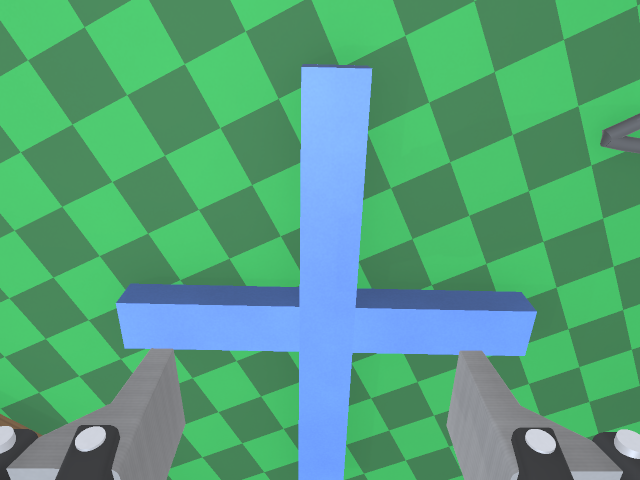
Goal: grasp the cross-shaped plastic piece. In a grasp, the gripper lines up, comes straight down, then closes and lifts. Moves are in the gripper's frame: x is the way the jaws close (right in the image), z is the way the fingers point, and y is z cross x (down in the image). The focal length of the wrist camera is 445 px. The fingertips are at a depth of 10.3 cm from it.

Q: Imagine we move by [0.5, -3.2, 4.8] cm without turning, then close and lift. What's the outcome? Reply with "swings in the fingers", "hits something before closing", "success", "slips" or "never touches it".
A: success

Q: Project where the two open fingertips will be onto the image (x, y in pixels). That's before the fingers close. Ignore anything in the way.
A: [231, 189] and [441, 191]
